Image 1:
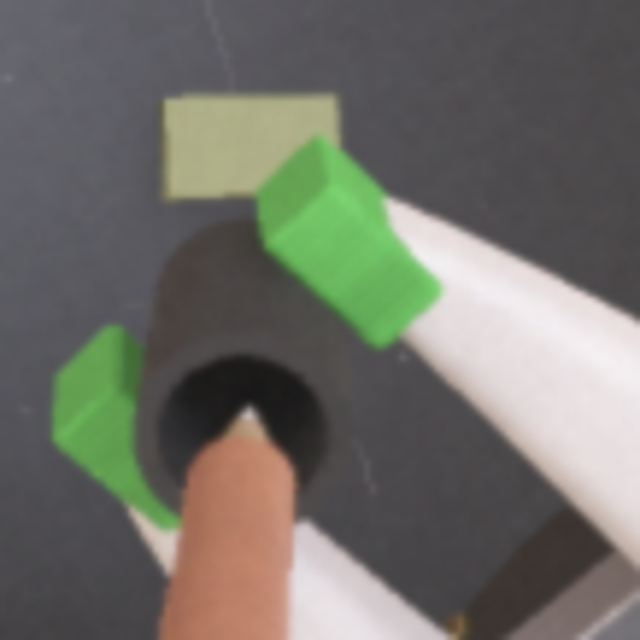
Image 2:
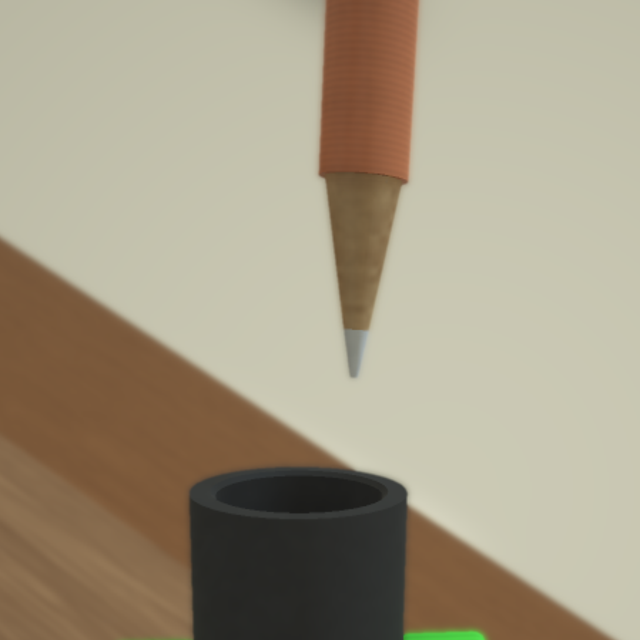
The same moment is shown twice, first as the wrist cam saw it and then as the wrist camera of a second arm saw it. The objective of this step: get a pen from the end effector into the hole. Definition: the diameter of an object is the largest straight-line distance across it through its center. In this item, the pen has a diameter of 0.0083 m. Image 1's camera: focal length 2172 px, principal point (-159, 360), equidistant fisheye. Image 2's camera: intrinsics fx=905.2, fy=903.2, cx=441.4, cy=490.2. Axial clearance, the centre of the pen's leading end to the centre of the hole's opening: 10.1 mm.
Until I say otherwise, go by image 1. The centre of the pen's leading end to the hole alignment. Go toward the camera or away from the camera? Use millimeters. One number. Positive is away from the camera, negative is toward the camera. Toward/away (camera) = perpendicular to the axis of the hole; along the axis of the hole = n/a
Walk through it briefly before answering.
Image 1: leading end at (248, 415), hole at (242, 437)
Image 2: leading end at (353, 377), hole at (300, 489)
Let g be the gap along the axis, d the offset away from image 1's camera, and s the offset to the right in image 1
s ≈ 0.5 mm
In image 1 it looks -1.9 mm out along the axis: 0.38 g + 0.93 d = -1.9
In image 2 it looks 10.7 mm out along the axis: 0.97 g - 0.16 d - 0.19 s = 10.7
Solving: g = 10.1 mm, d = -6.2 mm
Final answer: 6.2
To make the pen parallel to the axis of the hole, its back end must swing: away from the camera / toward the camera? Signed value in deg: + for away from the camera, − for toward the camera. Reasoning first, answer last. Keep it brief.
If it were straight, the pen would be seen about 22° from end-on
It's seen about 18° from end-on
Its back end leans 22 - 18 = 4° toward the camera, so its leading end points away from the camera
Final answer: 4
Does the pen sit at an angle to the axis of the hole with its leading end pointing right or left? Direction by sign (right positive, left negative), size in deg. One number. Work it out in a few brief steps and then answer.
Leading end at (248, 415)
30 mm back along its center line: (235, 543)
If it were straight, that would be at (240, 567)
The difference has a component of 6.5 px left
At about 13.83 px/mm, that's 6.5 / 13.83 = 0.5 mm
Its back end leans asin(0.5 / 30) = 1° that way, so its leading end points right
Final answer: 1
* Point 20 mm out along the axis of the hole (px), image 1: (236, 528)
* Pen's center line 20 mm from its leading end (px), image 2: (364, 158)
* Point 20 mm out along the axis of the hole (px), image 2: (300, 270)
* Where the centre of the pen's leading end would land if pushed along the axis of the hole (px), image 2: (352, 480)
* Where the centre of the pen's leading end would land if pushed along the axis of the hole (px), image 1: (250, 374)
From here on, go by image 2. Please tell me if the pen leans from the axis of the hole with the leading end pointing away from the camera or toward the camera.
Toward
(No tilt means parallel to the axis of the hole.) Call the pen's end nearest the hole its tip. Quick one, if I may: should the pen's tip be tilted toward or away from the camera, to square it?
Away
